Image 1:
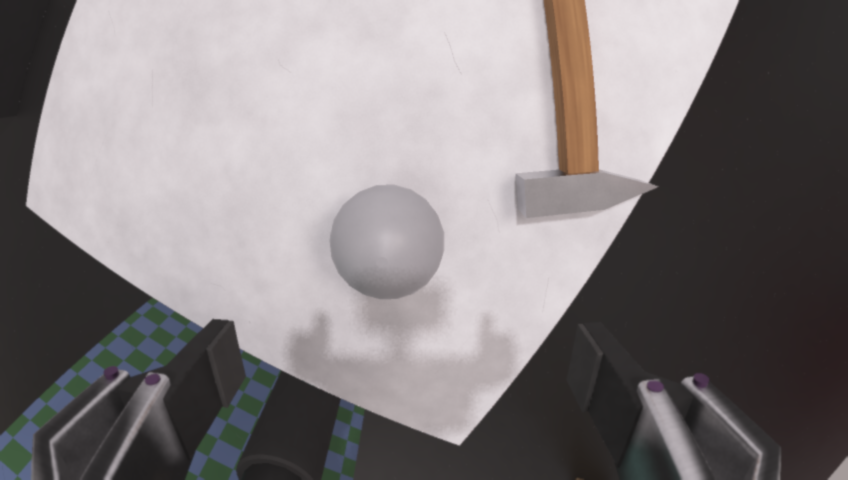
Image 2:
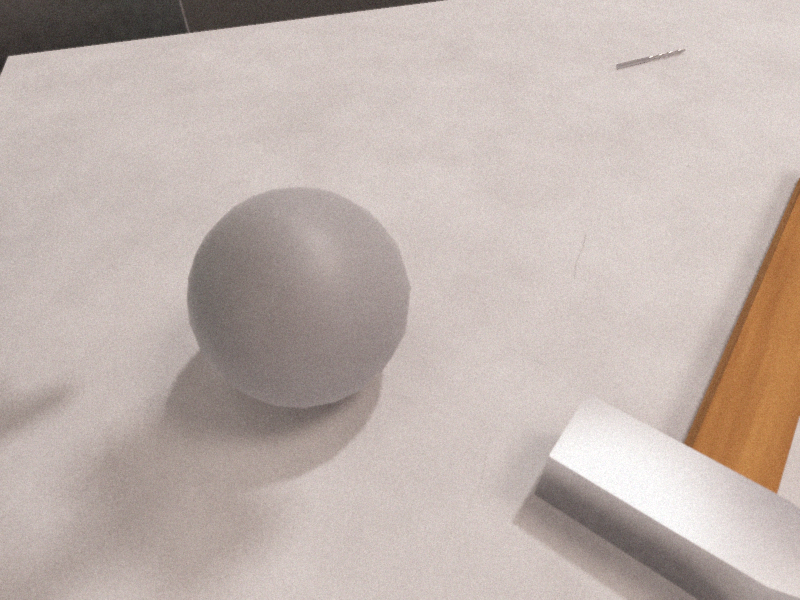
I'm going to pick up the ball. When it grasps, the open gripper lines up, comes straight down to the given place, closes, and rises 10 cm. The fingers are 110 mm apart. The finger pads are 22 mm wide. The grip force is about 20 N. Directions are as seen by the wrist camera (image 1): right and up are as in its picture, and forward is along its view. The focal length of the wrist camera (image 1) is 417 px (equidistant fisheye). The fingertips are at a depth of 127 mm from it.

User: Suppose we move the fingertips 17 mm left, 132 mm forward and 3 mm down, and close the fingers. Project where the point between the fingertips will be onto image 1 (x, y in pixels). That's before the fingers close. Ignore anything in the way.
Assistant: [386, 303]

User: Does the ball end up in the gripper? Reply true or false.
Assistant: false

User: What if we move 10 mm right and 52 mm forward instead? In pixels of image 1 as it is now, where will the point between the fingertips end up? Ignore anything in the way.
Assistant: [433, 324]

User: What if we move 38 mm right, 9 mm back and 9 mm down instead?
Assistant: [527, 391]

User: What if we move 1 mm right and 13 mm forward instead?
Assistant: [408, 346]
